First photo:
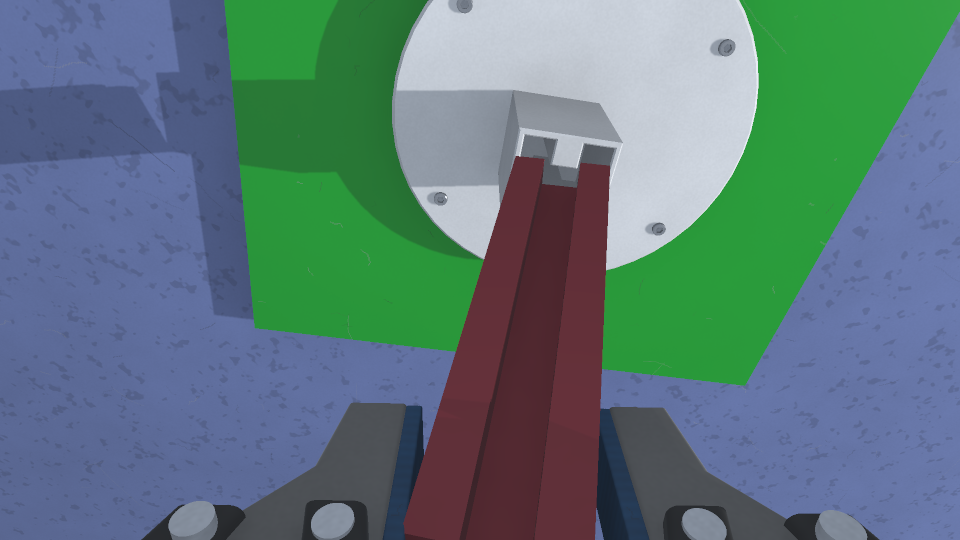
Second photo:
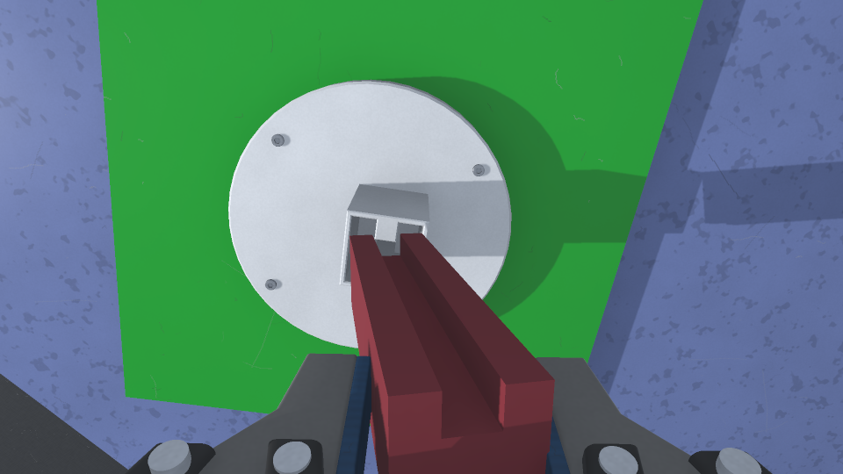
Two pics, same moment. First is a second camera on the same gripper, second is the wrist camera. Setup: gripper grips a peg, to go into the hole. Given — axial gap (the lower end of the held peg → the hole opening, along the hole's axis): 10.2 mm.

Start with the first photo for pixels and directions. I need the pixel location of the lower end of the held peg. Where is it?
(557, 200)
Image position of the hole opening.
(559, 184)
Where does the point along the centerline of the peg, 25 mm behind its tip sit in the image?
(546, 265)
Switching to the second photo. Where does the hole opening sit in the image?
(383, 254)
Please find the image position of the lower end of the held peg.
(386, 268)
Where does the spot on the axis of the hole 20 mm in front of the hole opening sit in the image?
(378, 281)
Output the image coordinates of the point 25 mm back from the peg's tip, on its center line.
(398, 297)
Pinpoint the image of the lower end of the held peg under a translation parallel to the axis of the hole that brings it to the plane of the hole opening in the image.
(388, 256)
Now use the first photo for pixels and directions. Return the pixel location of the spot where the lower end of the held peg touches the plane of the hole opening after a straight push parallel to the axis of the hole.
(553, 182)
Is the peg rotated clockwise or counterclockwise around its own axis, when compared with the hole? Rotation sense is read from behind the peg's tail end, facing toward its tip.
Counterclockwise
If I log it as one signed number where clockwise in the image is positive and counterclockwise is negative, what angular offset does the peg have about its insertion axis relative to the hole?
-7°
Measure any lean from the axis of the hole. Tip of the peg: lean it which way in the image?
Left
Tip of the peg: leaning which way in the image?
Right
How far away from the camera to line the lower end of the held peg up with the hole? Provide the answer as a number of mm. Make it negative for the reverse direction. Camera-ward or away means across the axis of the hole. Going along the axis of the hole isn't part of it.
1
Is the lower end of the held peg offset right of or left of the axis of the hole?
Left
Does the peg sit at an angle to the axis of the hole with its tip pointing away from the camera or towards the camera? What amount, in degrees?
4° towards
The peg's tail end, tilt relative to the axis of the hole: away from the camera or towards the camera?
Away
